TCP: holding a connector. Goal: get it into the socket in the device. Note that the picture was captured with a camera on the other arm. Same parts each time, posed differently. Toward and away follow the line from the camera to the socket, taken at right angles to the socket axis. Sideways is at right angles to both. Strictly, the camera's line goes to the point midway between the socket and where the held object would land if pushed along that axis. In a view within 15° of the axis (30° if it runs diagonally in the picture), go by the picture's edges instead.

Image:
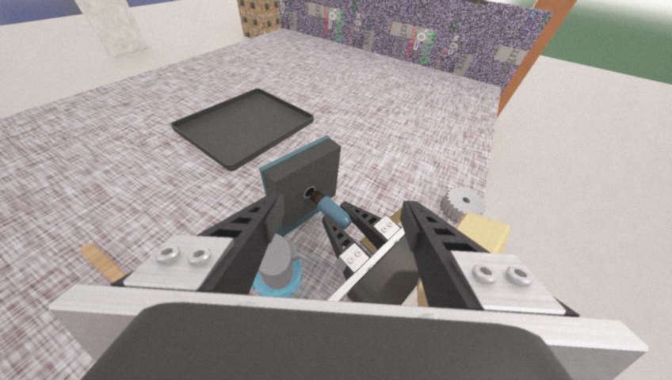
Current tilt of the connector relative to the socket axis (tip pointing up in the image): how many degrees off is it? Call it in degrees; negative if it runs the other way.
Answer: 0
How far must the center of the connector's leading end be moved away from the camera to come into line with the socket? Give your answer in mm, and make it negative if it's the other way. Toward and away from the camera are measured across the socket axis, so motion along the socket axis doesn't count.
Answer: -2.7
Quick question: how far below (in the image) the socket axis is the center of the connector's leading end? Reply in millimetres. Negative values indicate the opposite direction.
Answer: -1.3
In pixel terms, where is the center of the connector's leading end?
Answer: [313, 193]
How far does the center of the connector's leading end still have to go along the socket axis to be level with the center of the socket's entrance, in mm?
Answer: 3.0 mm

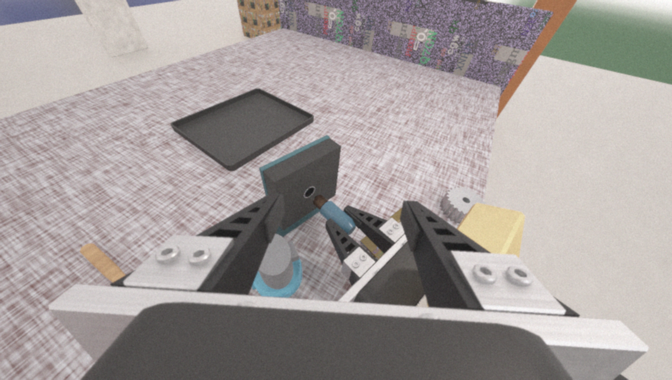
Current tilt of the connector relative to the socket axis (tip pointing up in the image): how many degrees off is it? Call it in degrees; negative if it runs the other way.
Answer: 0
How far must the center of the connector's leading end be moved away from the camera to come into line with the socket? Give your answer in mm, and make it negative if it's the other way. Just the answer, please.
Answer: 0.0
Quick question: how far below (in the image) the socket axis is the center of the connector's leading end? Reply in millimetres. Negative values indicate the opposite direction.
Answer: 0.0
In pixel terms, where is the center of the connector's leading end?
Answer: [316, 198]
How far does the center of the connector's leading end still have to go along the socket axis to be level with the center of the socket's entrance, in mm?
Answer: 10.4 mm

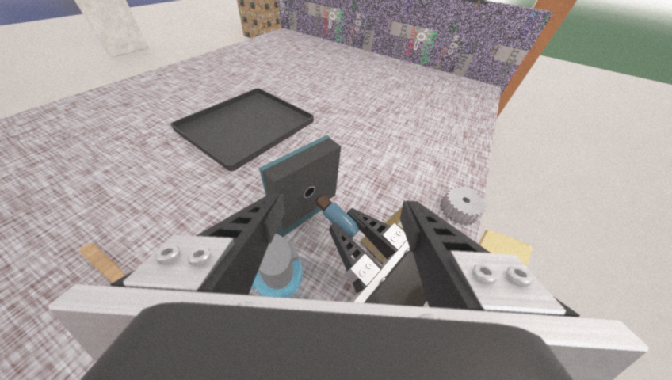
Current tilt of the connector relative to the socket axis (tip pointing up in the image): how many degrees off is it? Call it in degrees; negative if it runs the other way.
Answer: 3
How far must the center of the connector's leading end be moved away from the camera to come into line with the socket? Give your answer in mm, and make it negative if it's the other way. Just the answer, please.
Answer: 3.9
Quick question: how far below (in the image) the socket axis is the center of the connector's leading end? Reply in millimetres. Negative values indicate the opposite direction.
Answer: -1.9
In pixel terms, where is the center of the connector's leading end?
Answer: [319, 198]
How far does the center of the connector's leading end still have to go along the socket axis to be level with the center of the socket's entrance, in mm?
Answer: 14.3 mm
